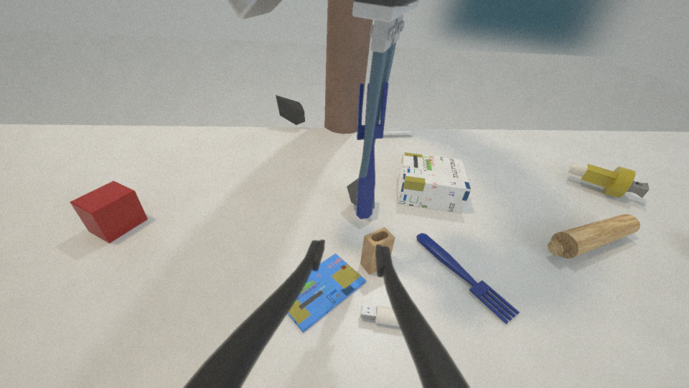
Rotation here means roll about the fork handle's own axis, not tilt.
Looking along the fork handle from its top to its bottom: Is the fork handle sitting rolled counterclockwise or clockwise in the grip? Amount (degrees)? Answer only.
counterclockwise, 29 deg

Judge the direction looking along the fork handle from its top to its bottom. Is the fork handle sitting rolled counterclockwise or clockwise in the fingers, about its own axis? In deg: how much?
counterclockwise, 29 deg
